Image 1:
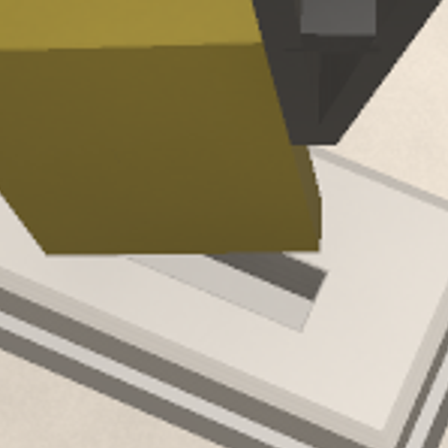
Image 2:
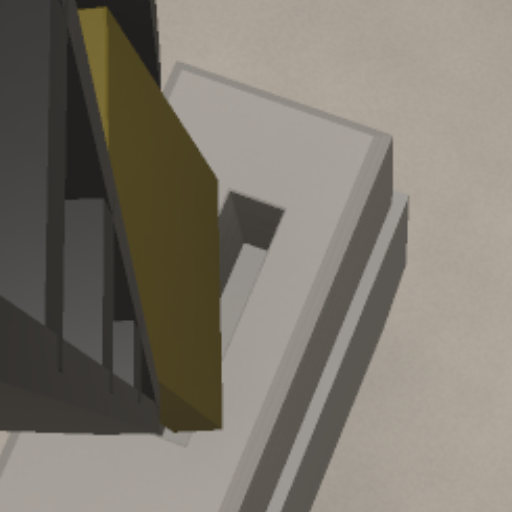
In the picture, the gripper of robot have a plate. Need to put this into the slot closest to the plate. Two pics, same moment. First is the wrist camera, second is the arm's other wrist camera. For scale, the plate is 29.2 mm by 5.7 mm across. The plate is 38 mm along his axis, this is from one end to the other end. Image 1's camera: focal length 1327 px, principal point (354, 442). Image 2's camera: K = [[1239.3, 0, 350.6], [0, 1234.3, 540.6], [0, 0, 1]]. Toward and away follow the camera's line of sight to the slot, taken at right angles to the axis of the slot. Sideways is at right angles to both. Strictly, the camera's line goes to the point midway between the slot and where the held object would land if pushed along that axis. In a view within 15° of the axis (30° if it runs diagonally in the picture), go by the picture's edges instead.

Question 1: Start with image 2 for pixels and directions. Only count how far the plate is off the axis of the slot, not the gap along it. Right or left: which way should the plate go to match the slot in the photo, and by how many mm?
Right, 0.8 mm
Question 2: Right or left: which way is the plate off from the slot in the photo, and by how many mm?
Left, 0.8 mm
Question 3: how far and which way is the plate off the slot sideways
0.8 mm left
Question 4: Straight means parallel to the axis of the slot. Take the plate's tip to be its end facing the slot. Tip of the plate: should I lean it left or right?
Left.
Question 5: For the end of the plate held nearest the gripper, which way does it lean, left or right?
left
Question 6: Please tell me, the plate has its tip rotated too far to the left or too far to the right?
Too far to the right.
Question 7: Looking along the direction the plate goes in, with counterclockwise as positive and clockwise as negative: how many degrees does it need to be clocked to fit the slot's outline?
-23°
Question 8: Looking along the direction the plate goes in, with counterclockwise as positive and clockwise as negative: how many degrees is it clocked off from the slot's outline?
23°
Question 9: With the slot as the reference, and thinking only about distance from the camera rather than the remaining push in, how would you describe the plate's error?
Further from the camera than the target
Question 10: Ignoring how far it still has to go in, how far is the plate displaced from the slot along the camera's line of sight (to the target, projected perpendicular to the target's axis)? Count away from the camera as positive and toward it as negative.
+0.7 mm
